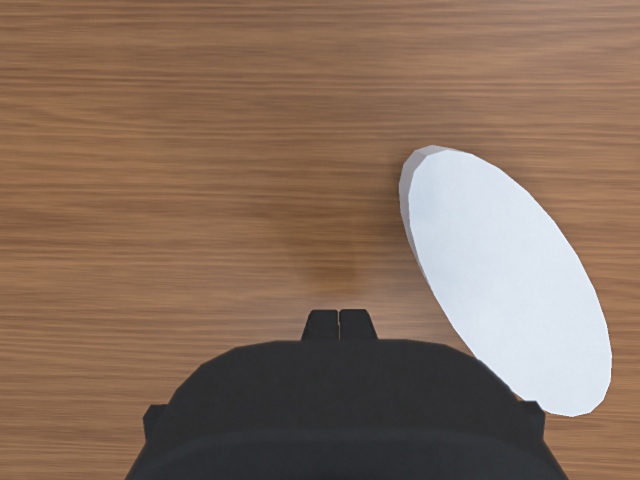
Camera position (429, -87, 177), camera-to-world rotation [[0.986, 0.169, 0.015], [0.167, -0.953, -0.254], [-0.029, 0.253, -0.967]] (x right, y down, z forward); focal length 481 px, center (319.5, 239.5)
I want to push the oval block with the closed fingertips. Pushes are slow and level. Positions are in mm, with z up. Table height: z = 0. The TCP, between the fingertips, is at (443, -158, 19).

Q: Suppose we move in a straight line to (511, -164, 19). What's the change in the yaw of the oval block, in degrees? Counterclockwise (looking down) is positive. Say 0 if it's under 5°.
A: 18

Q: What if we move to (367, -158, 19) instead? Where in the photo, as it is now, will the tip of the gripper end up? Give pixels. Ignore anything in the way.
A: (126, 289)
